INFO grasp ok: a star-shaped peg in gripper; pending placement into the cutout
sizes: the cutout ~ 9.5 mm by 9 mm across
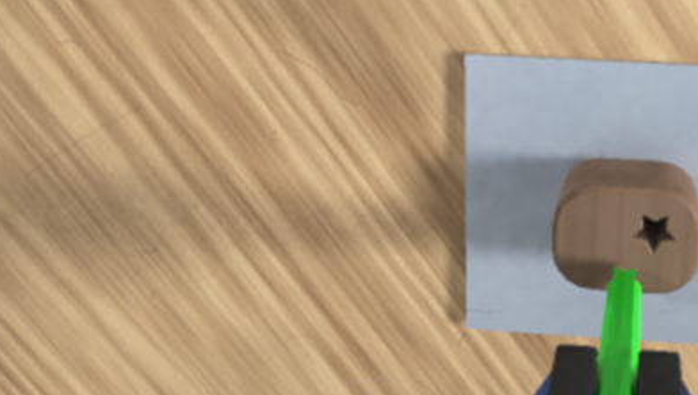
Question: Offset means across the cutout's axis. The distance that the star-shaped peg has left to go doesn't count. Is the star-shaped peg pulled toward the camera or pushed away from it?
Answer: pushed
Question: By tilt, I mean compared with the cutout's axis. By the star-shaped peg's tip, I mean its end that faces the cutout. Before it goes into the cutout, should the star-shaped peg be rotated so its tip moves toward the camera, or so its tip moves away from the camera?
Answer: It should be rotated so its tip moves toward the camera.
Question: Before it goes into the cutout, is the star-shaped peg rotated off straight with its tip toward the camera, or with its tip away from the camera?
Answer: It's rotated with its tip away from the camera.
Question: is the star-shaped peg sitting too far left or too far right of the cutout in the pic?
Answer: too far left
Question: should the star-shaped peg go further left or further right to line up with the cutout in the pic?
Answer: further right
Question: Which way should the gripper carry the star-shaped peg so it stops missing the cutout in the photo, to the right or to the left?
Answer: It should carry it to the right.
